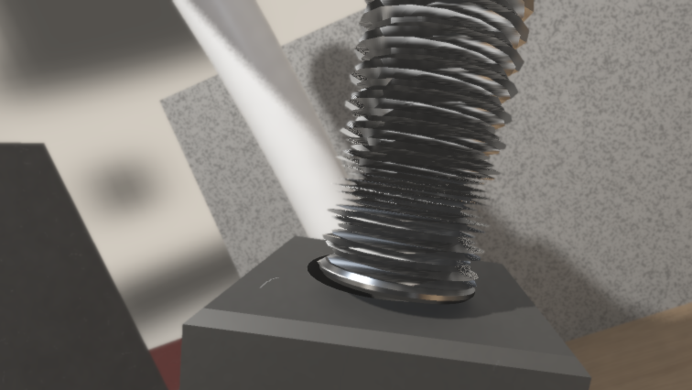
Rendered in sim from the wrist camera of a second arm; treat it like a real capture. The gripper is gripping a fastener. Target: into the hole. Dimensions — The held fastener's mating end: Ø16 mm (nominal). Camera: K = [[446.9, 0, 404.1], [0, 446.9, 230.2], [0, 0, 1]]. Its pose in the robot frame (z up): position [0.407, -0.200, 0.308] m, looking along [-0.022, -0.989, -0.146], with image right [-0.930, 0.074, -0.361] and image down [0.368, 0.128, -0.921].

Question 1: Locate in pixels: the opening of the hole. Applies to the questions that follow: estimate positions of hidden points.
(385, 273)

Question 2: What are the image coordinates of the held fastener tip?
(396, 282)

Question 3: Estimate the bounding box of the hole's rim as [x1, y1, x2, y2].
[307, 252, 462, 301]

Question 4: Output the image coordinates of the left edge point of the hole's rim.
(309, 263)

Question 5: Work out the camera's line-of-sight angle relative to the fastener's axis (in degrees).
79

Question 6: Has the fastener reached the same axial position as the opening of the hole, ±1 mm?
yes

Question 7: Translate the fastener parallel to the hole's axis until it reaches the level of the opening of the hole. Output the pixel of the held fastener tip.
(395, 291)

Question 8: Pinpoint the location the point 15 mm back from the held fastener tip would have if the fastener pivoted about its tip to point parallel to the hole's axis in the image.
(417, 127)

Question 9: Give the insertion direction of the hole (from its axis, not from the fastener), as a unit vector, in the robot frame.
[0.48, -0.07, -0.87]

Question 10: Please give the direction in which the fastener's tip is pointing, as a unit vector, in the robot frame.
[0.53, 0.03, -0.85]

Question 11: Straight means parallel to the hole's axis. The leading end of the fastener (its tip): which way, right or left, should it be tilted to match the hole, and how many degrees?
Right, 3°

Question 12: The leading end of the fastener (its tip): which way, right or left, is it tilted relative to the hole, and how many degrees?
Left, 3°

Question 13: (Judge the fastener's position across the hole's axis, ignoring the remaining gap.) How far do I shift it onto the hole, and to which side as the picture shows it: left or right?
1.2 mm to the left

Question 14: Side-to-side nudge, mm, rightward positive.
-1.2 mm

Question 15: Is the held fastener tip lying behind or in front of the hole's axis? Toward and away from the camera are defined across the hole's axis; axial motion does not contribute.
in front

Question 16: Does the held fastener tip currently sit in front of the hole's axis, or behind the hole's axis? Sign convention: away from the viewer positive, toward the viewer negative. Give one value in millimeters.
-5.9

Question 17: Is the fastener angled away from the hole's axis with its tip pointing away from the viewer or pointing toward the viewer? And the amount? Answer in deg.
6 deg toward

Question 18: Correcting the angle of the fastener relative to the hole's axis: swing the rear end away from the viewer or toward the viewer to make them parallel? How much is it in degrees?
6 deg toward

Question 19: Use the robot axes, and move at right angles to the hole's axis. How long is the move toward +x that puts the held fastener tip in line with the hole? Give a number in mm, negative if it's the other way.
0.5
